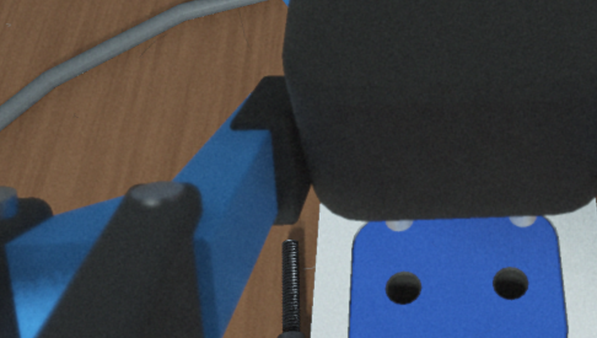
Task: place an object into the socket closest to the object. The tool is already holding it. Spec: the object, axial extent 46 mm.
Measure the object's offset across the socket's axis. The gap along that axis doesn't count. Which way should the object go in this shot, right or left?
It should go left.
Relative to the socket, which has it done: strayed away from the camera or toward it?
toward
